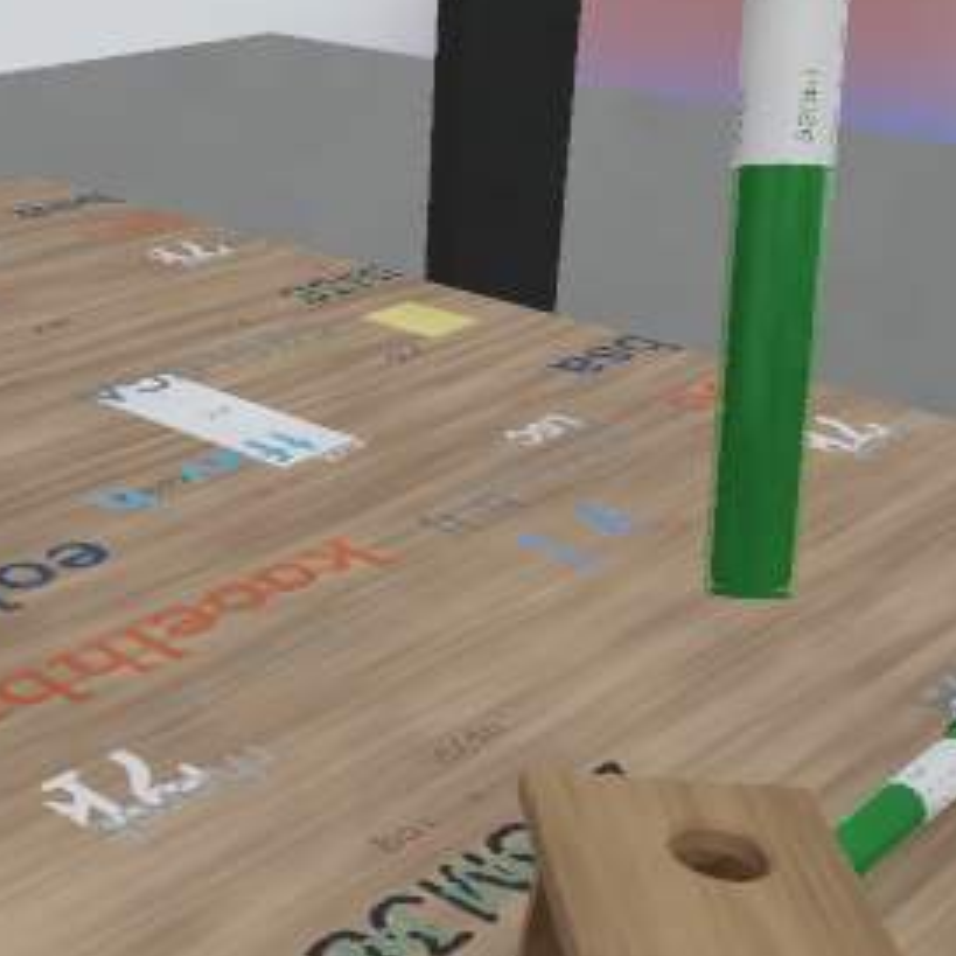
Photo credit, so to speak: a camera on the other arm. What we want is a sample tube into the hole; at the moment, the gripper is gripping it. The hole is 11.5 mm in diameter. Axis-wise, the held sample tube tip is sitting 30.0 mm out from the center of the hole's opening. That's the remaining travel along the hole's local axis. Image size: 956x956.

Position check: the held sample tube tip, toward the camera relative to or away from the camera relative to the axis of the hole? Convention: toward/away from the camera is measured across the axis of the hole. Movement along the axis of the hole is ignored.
Away
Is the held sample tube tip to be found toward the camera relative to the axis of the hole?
No
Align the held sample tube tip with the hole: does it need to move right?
Yes
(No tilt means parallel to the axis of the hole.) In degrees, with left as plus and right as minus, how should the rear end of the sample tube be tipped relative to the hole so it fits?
-9.8°
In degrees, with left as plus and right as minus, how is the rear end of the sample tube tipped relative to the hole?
+9.8°
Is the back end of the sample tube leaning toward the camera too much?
No
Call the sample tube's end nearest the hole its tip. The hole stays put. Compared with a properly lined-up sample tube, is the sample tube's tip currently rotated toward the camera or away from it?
The tip is rotated 15.0° toward the camera.
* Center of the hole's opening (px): [720, 848]
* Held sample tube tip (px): [749, 593]
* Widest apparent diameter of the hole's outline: 104 px
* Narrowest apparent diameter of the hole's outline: 51 px
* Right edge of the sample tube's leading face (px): [792, 596]
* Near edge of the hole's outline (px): [714, 874]
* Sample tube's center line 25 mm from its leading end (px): [768, 354]
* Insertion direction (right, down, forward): [-0.11, 0.86, 0.50]
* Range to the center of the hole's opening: 20.8 cm
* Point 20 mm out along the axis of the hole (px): [762, 694]
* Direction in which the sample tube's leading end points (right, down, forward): [-0.02, 0.97, 0.22]
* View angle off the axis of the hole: 59.6 degrees
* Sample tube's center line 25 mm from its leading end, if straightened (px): [807, 368]
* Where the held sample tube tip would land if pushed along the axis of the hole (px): [688, 828]
